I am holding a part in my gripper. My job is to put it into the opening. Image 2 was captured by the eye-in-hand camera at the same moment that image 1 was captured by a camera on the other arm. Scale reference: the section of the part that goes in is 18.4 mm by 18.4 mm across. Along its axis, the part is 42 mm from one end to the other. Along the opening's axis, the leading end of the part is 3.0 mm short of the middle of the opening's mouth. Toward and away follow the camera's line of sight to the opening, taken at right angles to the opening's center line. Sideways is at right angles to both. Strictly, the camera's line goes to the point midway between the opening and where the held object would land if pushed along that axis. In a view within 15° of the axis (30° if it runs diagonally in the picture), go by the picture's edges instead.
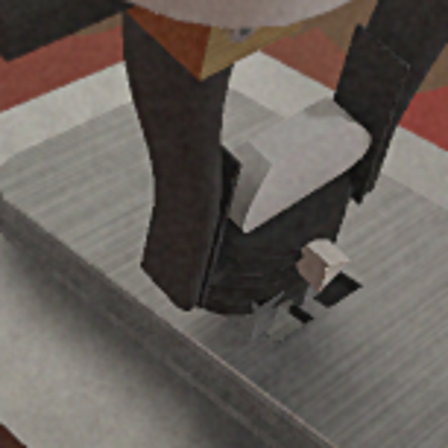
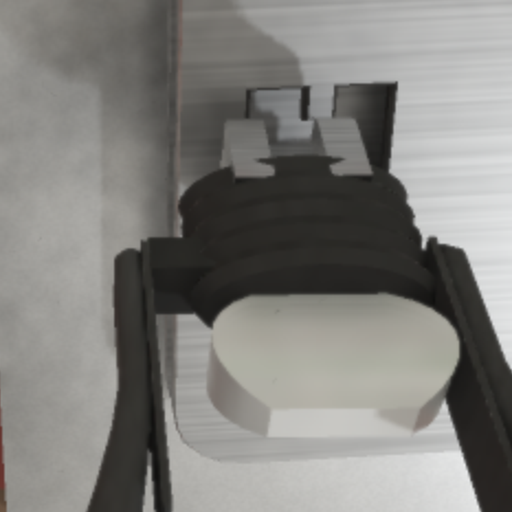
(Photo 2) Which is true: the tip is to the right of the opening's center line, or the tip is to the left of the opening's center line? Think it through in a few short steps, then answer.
Tip at (282, 160), opening at (317, 152)
Gap along the axis ≈ 3.0 mm
Pushed straight in, it lands at (277, 150)
Its miss has a component of 35.2 px to the left
Scale that way ≈ 6.71 px/mm
Offset = 35.2 / 6.71 = 5.2 mm
Answer: Left

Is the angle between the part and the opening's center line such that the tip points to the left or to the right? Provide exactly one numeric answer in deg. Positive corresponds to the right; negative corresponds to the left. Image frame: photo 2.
10

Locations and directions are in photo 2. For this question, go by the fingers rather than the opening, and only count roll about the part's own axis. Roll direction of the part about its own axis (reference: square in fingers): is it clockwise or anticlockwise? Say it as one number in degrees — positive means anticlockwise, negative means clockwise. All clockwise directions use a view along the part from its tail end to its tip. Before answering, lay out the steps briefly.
Across its tip, its midline runs from (223, 161) to (341, 159)
Square in the fingers, that would run from (223, 161) to (341, 159)
So it's rolled about 0°
Answer: 0

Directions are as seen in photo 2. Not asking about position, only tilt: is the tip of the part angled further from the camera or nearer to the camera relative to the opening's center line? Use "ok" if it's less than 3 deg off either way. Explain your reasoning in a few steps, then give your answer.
If it were straight, the part would be seen about 34° from end-on
It's seen about 48° from end-on
Its tail end leans 48 - 34 = 14° further from the camera, so its tip points nearer to the camera
Answer: Nearer

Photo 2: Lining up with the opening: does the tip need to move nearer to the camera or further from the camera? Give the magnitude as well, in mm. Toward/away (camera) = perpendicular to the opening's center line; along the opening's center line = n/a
Further, 3.3 mm

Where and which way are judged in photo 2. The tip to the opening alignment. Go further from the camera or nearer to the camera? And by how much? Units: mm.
Further, 3.3 mm
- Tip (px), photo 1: (252, 284)
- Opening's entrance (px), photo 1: (278, 284)
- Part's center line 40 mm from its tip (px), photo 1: (296, 137)
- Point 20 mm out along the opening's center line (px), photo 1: (282, 195)
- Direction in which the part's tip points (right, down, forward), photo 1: [-0.23, 0.77, 0.59]
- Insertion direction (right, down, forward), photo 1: [-0.06, 0.91, 0.41]
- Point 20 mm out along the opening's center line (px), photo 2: (359, 228)
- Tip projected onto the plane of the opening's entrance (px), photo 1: (251, 297)
